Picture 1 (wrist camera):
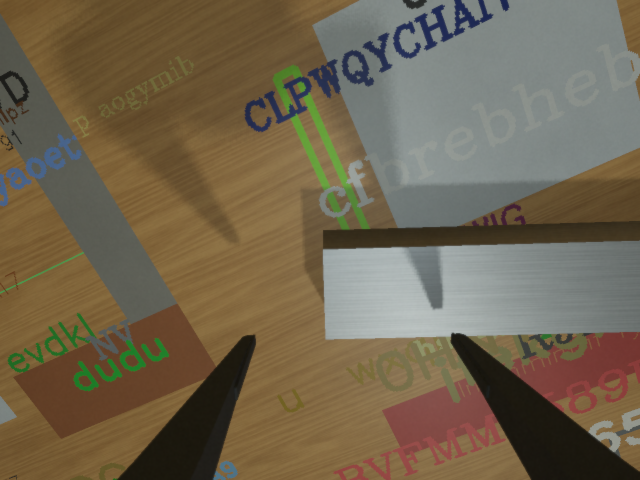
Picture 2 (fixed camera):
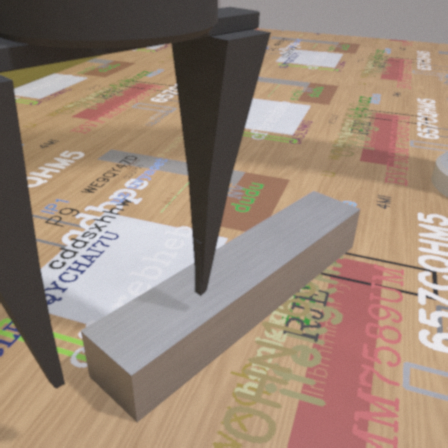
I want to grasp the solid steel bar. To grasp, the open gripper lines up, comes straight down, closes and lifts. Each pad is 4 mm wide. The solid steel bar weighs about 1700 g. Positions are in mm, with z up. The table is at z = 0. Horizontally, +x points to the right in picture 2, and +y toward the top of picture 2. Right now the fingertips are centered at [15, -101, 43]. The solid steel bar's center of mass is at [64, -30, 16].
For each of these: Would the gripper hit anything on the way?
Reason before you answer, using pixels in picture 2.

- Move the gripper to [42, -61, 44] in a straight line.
Path of the gripper's tip: [137, 333] to [205, 273]
Height above the table: 43 mm to 44 mm
Nothing is in the way.
Answer: No
